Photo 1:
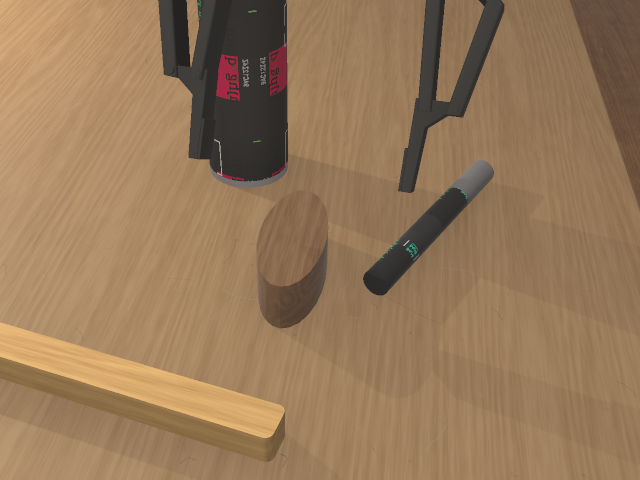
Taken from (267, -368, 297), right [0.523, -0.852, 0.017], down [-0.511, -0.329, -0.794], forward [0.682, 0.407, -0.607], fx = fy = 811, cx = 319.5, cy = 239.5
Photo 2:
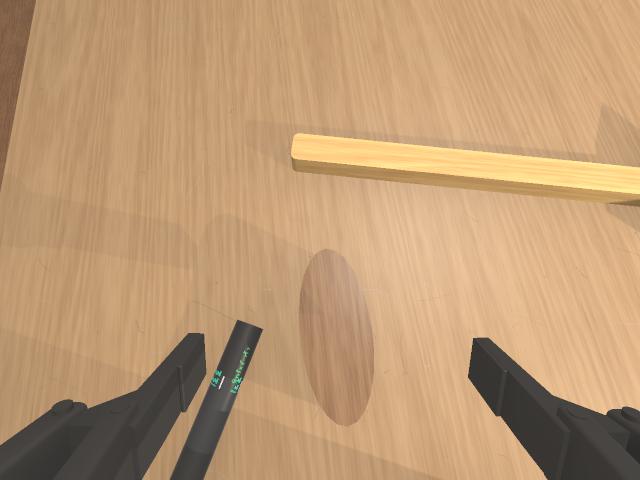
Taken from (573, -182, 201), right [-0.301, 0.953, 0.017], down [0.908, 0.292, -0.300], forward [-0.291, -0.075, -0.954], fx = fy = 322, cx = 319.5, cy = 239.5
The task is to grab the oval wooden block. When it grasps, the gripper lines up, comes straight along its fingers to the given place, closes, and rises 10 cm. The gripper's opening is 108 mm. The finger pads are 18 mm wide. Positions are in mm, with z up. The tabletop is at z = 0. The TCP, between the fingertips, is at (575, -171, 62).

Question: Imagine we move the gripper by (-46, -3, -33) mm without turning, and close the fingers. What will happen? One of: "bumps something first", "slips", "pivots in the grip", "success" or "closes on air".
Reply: success

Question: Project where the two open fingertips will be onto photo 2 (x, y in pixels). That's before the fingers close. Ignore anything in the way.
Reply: (254, 263) and (451, 267)

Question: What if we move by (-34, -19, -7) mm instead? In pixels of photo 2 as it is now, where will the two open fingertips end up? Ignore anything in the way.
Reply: (202, 266) and (435, 270)

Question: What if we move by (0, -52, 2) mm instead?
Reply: (88, 313) and (348, 317)

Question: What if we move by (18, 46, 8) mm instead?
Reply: (297, 447) and (598, 451)

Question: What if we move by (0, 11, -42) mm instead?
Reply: (250, 357) and (454, 360)

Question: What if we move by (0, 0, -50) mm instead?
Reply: (234, 350) and (428, 353)

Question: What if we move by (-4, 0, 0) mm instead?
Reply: (209, 343) and (471, 347)

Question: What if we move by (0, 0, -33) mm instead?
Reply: (226, 351) and (439, 354)
